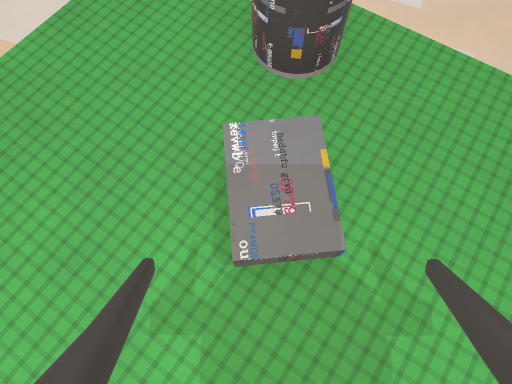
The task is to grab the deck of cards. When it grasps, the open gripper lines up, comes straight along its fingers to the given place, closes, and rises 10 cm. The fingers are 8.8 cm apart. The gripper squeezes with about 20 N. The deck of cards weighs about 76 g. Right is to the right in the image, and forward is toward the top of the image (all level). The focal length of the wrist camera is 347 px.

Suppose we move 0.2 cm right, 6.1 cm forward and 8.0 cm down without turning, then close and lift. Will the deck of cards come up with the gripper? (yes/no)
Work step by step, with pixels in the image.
Open fingertips: [205, 187] and [350, 188]
Their height above the table: 1.1 cm
Way in: clear.
The fingers overlap it by 1.3 cm from their tips.
Width at the pads: 6.2 cm
Once gripped, the pads press on it about 5° from head-on.
Weight: about 76 g
Center of mass: [279, 187]
The pads can hold that.
Answer: yes

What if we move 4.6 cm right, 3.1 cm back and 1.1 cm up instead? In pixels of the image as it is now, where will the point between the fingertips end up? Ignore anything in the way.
[473, 376]

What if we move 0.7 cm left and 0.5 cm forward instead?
[269, 250]

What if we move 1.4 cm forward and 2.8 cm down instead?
[282, 244]

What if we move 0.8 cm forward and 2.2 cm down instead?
[284, 256]

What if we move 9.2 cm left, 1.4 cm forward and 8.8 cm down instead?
[115, 269]

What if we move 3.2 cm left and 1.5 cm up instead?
[181, 256]
